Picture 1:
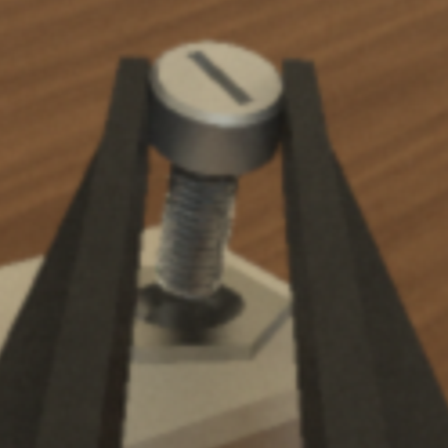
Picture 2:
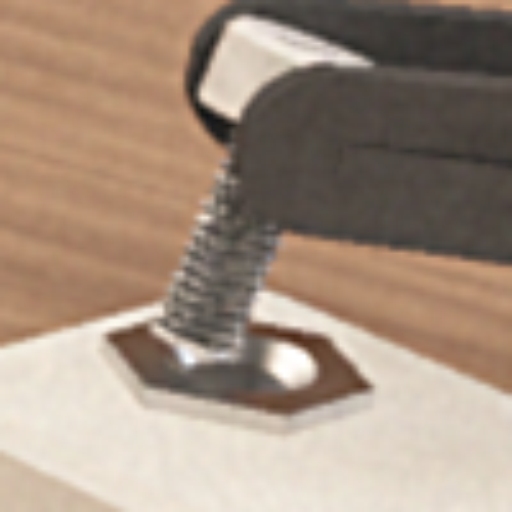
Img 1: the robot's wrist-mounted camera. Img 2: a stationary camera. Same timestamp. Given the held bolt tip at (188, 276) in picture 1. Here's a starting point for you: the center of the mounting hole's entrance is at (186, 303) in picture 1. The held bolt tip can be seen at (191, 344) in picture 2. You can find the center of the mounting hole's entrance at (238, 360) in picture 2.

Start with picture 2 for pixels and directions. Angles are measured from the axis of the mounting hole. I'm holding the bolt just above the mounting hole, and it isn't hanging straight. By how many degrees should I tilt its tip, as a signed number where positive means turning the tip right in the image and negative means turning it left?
13°

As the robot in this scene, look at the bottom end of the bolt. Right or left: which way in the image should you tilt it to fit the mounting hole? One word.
right

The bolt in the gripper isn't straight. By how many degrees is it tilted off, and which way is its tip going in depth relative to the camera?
12°, tip toward the camera

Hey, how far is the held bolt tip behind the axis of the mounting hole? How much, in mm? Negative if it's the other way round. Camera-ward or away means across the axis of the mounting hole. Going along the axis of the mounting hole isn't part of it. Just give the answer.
-1.1

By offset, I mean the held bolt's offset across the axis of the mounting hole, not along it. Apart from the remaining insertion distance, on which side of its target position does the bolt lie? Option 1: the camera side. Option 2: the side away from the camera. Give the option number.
1

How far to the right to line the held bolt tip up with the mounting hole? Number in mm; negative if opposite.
4.1

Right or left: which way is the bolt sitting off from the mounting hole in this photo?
left
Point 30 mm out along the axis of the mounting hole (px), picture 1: (188, 39)
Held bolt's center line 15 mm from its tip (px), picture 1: (205, 167)
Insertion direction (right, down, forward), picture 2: [-0.09, 0.89, 0.45]
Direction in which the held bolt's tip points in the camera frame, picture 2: [-0.35, 0.89, 0.29]
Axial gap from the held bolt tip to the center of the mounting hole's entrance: 1.2 mm
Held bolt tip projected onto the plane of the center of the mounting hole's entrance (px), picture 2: (189, 357)
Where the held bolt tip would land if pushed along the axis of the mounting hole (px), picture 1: (188, 287)

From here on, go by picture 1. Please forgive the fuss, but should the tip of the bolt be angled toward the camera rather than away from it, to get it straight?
Yes

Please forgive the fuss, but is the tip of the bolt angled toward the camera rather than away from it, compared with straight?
No
